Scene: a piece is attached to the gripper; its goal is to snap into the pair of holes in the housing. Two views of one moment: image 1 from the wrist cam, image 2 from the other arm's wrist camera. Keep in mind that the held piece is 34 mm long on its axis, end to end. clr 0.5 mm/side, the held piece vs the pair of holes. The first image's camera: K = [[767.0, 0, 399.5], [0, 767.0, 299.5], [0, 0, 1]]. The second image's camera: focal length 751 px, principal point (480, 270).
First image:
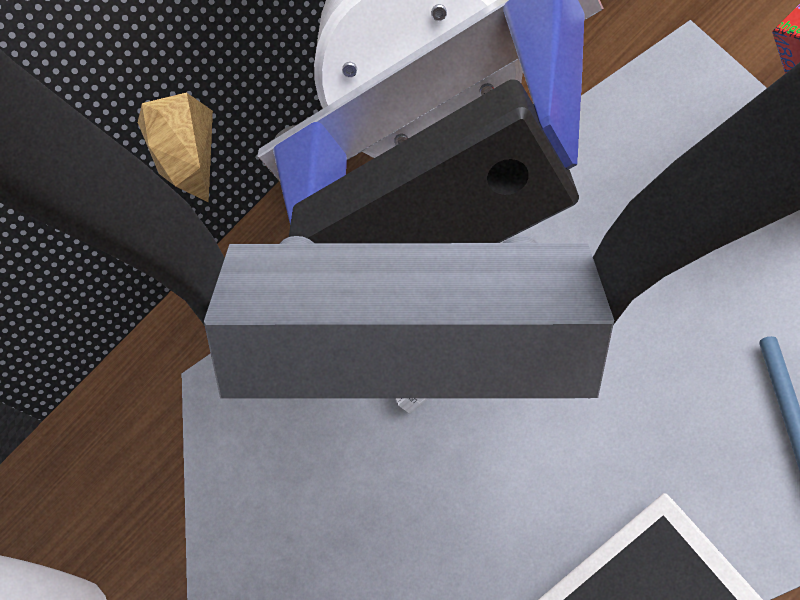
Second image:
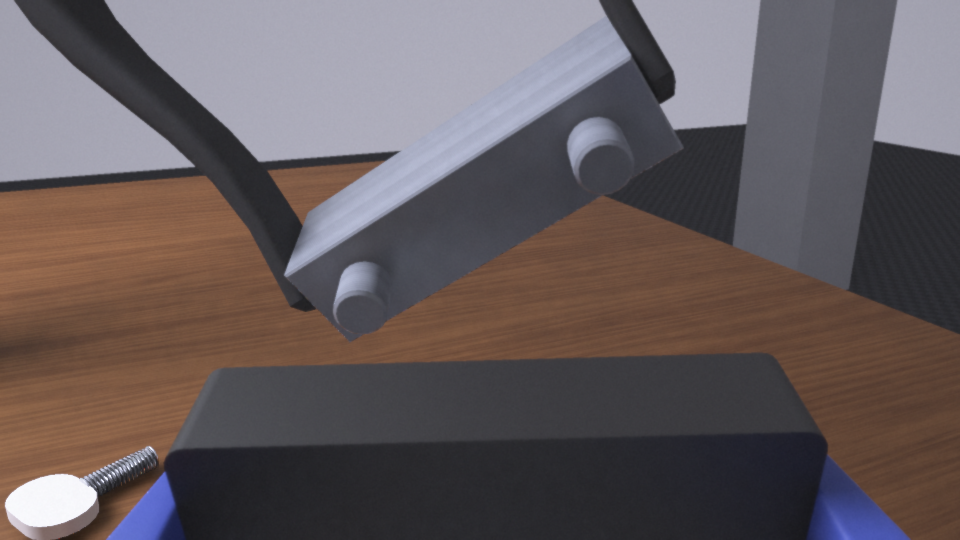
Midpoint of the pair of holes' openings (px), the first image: (425, 221)
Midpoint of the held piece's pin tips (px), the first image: (408, 252)
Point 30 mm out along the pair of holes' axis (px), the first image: (432, 300)
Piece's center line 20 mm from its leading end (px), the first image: (408, 311)
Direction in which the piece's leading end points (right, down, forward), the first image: [0.01, -0.61, 0.79]
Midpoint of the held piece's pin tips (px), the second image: (475, 246)
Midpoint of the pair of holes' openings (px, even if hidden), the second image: (497, 440)
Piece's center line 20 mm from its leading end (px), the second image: (474, 189)
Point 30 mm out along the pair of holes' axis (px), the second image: (493, 318)
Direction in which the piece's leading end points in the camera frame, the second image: [0.02, 0.53, -0.85]
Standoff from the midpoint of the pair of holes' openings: 29.1 mm
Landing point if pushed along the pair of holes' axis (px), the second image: (475, 353)
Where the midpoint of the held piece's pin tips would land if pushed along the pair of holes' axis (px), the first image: (404, 176)
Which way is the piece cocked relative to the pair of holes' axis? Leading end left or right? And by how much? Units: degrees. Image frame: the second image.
0.6° right
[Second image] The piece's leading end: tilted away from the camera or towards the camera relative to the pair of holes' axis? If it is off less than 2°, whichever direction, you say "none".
Away
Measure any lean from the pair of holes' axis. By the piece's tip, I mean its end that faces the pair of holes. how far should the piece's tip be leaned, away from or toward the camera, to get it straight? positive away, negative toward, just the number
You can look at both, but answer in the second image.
-4.1°
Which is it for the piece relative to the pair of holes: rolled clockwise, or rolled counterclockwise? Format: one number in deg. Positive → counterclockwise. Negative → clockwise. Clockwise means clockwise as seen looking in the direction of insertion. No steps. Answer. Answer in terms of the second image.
-32.3
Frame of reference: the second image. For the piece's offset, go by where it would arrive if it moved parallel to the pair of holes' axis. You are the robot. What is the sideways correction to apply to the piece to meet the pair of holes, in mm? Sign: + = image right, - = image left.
+2.6 mm
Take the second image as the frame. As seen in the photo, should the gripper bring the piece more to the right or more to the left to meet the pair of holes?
It should bring it more to the right.
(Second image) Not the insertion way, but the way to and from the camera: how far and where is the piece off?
13.7 mm too close to the camera
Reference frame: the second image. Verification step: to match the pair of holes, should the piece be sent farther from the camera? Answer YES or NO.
YES
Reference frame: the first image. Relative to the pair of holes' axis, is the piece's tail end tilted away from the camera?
No
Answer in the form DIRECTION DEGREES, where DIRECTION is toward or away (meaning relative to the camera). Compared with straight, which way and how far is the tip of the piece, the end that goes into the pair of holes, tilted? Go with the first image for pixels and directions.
away 3.9
